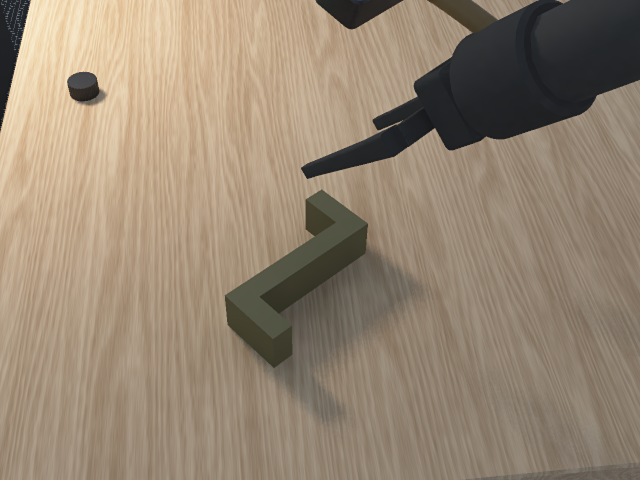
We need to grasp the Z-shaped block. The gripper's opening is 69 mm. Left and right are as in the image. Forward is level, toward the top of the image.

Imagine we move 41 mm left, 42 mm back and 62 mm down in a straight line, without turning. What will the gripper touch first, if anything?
The Z-shaped block
